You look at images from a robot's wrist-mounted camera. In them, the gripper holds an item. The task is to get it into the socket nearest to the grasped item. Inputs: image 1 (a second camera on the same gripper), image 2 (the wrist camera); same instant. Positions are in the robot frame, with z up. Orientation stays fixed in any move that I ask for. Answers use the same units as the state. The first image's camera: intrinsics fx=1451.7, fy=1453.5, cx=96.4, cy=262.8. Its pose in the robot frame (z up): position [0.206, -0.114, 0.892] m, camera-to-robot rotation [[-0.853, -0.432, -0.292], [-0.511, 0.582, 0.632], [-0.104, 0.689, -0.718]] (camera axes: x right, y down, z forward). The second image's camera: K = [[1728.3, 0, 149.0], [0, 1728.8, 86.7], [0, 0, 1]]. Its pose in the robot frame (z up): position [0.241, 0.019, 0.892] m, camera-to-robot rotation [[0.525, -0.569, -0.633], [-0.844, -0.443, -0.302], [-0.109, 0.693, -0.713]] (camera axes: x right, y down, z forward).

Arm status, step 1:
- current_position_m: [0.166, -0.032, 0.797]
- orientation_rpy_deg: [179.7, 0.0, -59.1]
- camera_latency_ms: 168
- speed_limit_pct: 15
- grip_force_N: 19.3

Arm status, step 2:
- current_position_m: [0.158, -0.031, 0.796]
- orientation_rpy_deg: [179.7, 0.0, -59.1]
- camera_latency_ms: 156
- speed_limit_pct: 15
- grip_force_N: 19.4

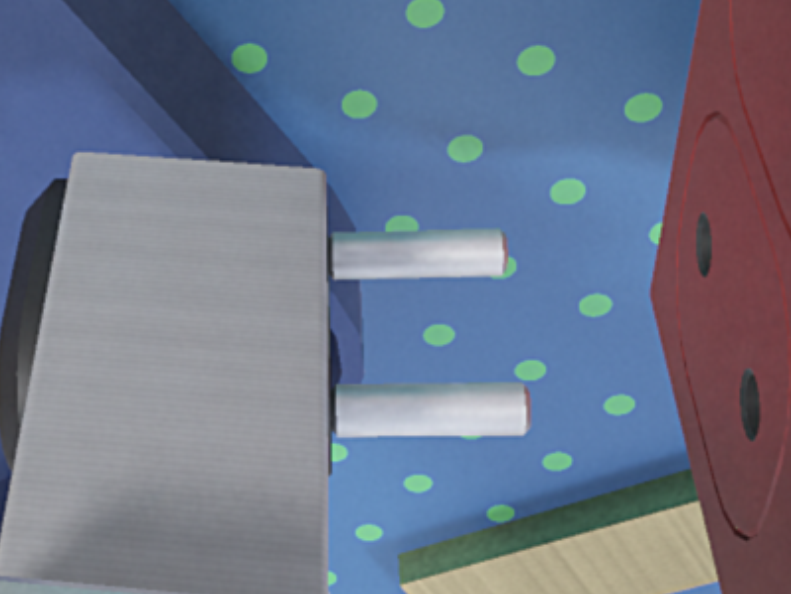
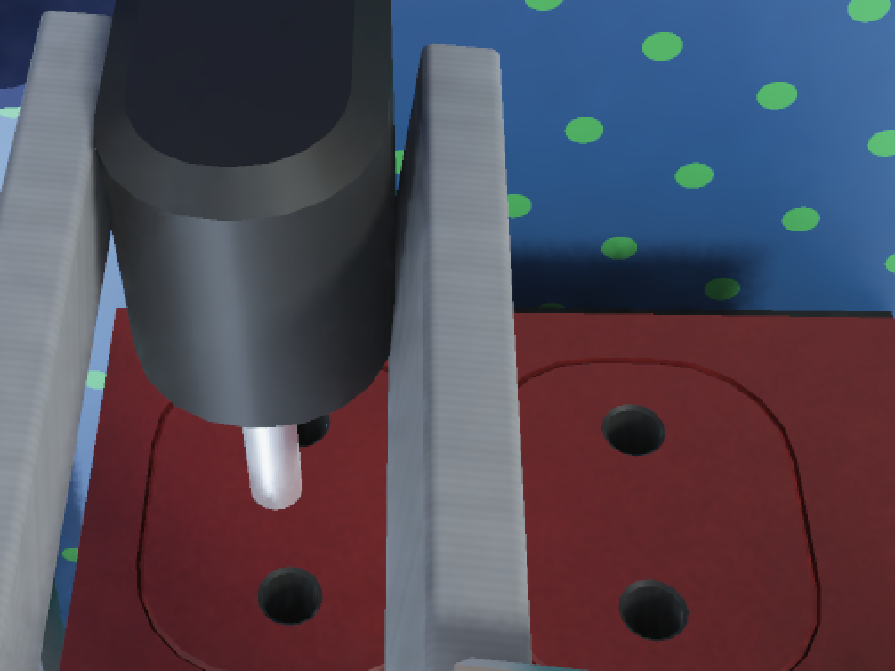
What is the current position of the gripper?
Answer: [0.158, -0.031, 0.796]
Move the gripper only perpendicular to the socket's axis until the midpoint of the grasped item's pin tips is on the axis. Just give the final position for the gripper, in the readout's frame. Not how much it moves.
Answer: [0.158, -0.031, 0.796]
